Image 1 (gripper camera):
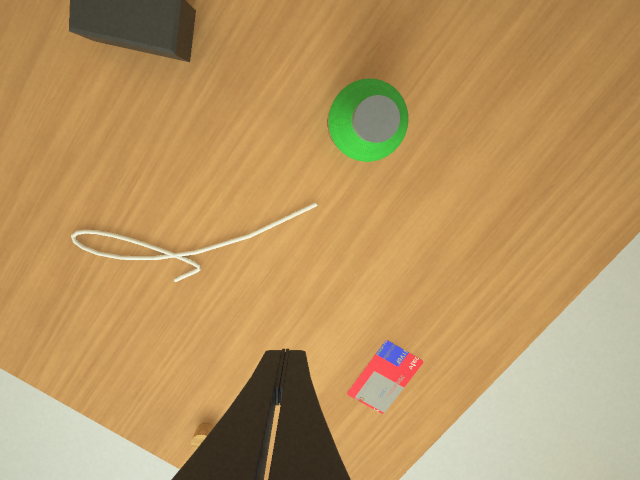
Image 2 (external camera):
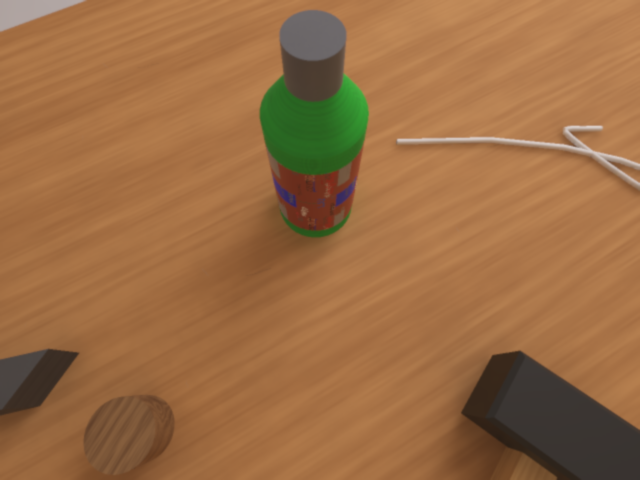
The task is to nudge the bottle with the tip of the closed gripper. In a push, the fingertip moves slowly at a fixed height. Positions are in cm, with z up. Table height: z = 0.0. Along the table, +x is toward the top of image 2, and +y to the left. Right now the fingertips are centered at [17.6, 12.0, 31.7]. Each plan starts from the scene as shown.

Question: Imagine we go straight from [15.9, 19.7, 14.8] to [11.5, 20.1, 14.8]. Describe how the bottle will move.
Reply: It starts to tip over.

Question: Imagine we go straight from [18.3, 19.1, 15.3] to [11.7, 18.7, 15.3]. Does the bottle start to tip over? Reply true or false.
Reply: true
